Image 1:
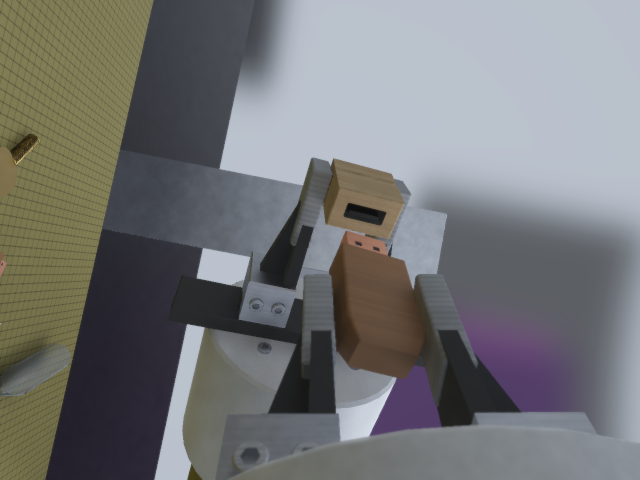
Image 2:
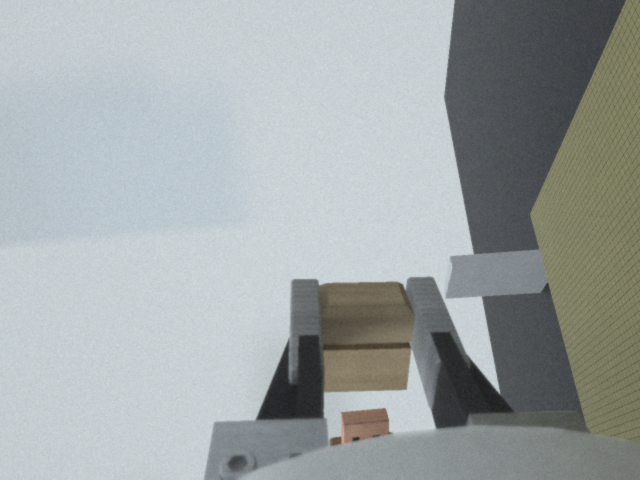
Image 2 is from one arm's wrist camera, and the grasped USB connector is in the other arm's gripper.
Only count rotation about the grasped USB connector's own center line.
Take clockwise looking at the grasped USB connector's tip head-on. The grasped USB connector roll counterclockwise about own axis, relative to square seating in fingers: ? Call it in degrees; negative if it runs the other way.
19
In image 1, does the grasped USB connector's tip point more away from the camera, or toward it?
Away
